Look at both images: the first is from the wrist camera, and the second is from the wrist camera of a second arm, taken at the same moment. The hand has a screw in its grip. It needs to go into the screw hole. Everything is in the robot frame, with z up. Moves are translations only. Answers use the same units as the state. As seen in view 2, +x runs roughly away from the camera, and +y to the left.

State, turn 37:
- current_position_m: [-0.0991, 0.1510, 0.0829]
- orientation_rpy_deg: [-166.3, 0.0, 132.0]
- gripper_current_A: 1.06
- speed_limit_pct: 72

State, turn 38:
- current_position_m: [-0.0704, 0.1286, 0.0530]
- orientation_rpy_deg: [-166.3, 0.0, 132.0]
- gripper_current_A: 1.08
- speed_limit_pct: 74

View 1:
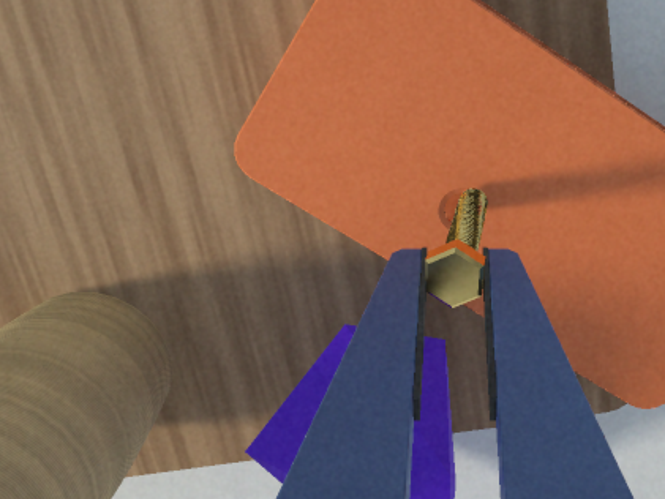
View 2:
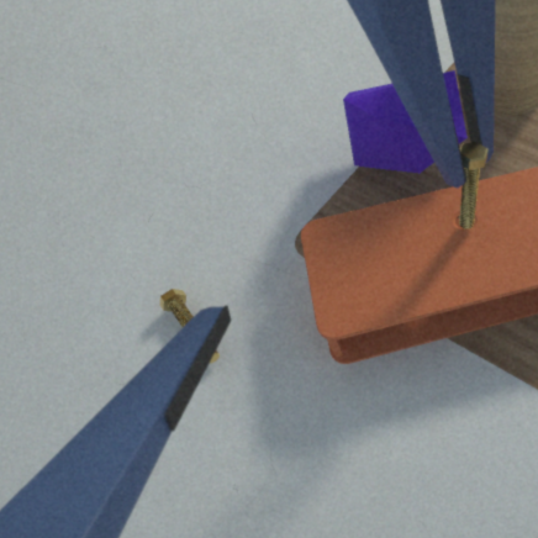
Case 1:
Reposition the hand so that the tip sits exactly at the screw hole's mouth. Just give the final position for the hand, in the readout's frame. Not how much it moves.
[-0.0668, 0.1288, 0.0510]

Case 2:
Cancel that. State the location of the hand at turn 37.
[-0.0991, 0.1510, 0.0829]
